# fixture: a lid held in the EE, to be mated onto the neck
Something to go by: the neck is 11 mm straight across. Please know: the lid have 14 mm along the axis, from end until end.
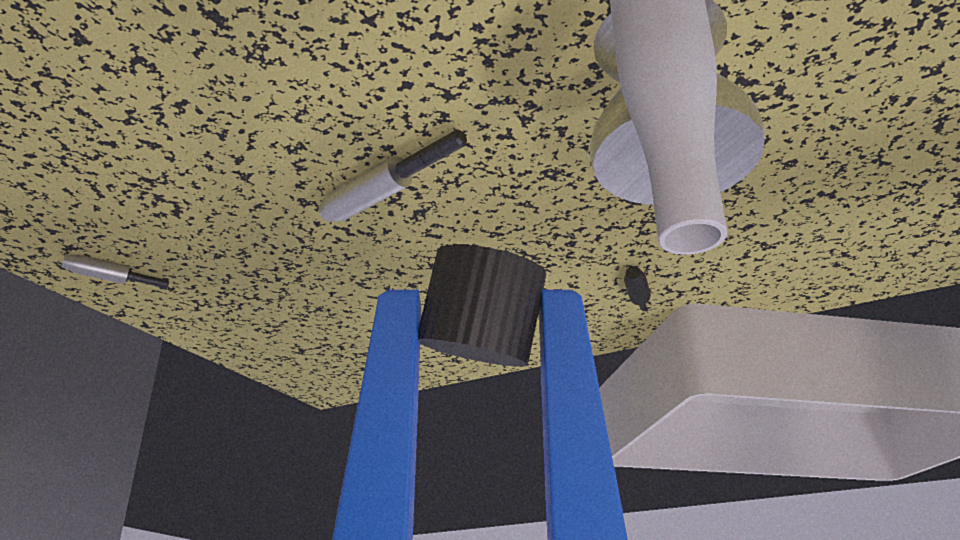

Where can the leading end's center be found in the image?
(491, 262)

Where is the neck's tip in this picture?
(692, 238)

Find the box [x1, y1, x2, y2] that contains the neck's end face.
[658, 220, 727, 255]

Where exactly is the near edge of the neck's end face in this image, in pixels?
(694, 220)

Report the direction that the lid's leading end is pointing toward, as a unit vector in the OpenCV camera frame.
[0.21, -0.95, 0.23]

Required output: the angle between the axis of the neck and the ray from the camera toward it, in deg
60 degrees

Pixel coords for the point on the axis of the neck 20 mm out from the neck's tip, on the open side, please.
(709, 351)

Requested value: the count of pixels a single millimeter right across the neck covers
6.3

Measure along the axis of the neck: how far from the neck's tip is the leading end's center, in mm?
10.6 mm

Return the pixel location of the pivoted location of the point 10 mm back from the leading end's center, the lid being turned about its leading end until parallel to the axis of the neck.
(492, 325)

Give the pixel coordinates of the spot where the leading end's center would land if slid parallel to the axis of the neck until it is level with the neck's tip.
(491, 200)

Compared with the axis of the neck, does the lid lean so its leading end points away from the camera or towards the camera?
towards

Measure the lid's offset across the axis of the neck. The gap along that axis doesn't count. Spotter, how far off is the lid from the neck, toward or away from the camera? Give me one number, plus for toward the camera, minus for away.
+16.6 mm

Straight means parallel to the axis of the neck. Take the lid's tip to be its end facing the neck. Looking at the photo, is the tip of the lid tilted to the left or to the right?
To the right.

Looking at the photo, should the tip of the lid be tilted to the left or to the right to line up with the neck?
To the left.
